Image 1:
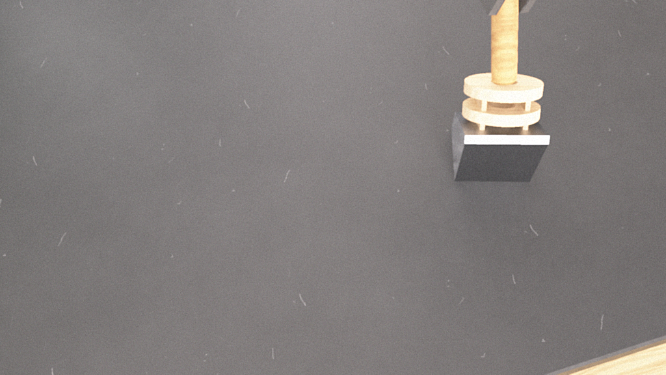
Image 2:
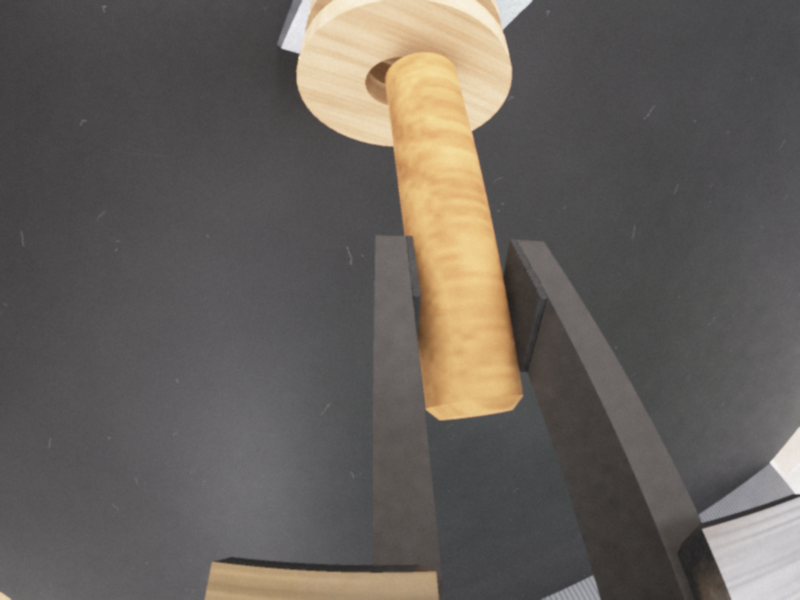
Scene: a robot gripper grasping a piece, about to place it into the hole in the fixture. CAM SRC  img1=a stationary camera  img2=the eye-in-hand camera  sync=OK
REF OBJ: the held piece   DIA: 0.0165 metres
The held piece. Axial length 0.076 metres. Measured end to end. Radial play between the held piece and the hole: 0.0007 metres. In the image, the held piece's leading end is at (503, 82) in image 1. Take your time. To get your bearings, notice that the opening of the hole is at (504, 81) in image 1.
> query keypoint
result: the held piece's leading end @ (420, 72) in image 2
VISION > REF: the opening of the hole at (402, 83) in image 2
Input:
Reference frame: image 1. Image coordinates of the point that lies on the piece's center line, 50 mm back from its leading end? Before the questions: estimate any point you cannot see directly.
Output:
(504, 6)
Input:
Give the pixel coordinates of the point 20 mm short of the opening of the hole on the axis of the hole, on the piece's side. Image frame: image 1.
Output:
(507, 52)
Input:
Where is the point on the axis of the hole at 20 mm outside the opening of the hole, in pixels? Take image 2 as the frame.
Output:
(402, 148)
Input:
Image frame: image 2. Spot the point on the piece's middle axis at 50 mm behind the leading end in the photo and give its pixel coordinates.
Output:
(455, 270)
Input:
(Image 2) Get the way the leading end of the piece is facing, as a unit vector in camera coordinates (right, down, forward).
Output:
[-0.11, -0.95, 0.30]
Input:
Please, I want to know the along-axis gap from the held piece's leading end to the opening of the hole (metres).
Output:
0.001 m
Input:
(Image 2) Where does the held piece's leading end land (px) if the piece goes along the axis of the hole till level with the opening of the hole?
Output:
(419, 70)
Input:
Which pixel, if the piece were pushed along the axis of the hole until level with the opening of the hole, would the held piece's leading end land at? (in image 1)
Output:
(503, 83)
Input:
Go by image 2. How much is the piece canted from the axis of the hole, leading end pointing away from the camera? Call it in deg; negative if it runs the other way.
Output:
0
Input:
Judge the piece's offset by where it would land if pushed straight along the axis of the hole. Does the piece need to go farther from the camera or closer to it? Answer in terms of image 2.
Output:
Farther from the camera, by 4 mm.
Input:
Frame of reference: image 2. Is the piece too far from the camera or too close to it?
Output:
Too close to the camera, by 4 mm.
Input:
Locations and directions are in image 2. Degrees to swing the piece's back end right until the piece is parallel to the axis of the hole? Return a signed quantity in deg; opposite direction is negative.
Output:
-6
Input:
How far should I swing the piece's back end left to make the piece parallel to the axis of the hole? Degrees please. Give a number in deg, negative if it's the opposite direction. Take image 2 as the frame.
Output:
+6
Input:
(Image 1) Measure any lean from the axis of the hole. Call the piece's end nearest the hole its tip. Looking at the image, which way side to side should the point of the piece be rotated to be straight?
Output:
Left
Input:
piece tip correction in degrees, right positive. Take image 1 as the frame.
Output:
-5
